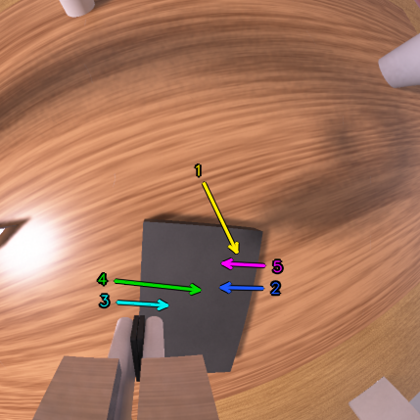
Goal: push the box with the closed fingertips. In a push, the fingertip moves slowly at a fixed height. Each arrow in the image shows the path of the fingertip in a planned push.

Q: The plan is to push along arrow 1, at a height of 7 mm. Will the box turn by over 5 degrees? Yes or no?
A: Yes

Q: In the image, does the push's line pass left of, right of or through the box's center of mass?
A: Right of it

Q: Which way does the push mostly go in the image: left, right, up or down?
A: down

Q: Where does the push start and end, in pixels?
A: From [204, 183] to [236, 251]
